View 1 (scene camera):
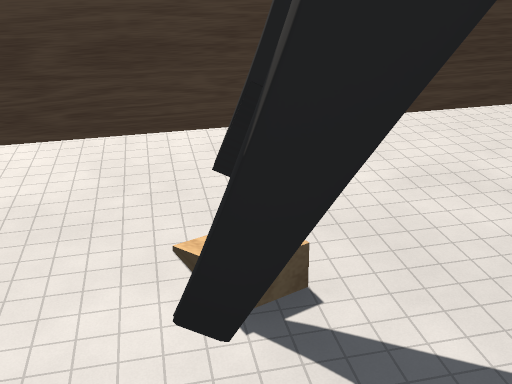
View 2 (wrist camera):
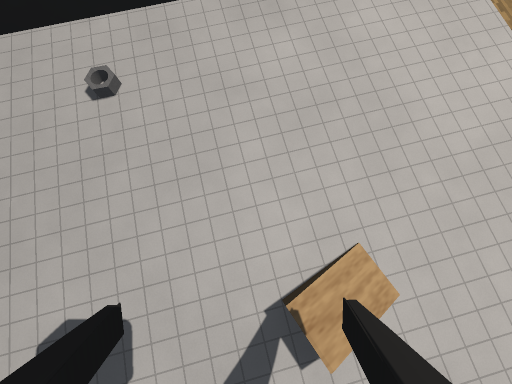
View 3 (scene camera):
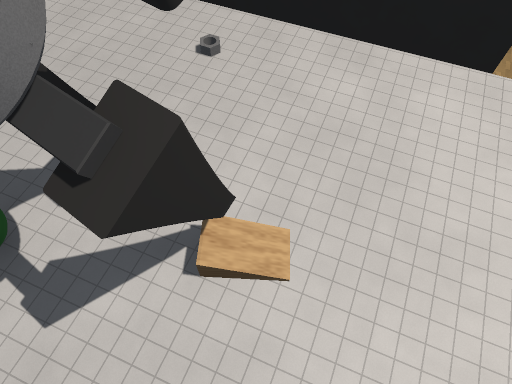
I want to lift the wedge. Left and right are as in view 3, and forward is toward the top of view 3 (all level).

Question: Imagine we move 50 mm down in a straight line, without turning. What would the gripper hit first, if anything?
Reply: The wedge
